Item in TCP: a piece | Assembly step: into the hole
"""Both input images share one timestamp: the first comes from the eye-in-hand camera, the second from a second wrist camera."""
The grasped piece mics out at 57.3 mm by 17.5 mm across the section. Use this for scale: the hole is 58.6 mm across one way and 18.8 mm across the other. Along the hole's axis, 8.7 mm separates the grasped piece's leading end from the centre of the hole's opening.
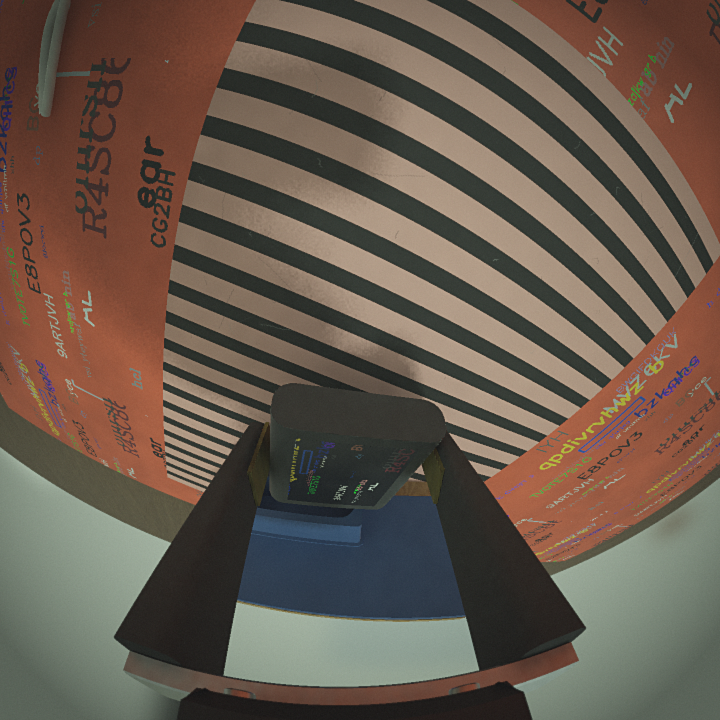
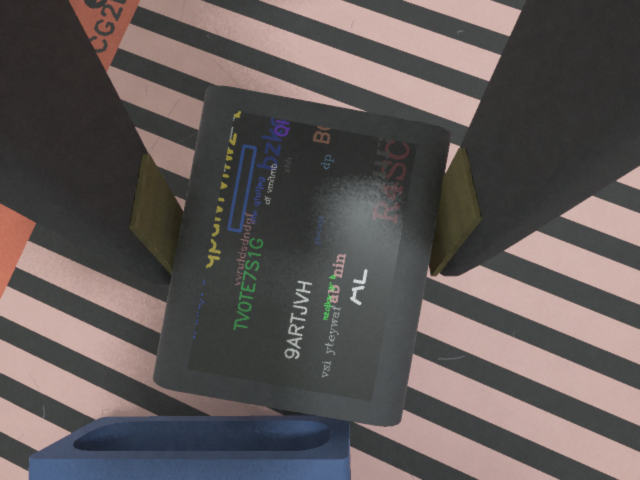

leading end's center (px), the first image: x=330, y=490
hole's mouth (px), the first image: x=296, y=496
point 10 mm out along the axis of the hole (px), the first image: x=293, y=487
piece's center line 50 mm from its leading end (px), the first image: x=352, y=438
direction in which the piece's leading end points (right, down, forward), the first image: [-0.23, 0.68, 0.69]
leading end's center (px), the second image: x=278, y=394
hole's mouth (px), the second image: x=205, y=434
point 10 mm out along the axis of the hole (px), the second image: x=205, y=390
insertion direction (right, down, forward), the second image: [0.03, 0.99, -0.10]
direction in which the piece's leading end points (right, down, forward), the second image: [-0.18, 0.98, -0.01]
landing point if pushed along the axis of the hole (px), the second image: x=279, y=432
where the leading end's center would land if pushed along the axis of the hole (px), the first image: x=330, y=497
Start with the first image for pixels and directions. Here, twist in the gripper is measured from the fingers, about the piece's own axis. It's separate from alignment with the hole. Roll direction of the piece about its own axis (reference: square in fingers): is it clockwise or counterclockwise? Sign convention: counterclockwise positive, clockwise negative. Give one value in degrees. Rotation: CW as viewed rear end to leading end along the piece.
-1
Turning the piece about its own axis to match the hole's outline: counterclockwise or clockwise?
clockwise
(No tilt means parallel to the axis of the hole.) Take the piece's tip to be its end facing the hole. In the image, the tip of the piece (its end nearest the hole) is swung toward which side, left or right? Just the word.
left
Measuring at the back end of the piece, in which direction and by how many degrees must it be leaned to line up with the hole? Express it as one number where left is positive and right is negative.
+10°
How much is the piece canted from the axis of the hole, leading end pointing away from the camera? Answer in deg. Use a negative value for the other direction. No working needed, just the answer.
8
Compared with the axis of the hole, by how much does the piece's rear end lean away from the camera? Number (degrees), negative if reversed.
-8
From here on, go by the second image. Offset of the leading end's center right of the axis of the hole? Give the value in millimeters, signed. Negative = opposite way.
17.0
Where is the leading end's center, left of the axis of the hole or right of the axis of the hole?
right
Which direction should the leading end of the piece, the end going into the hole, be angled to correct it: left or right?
right
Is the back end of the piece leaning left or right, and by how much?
Right, 11°
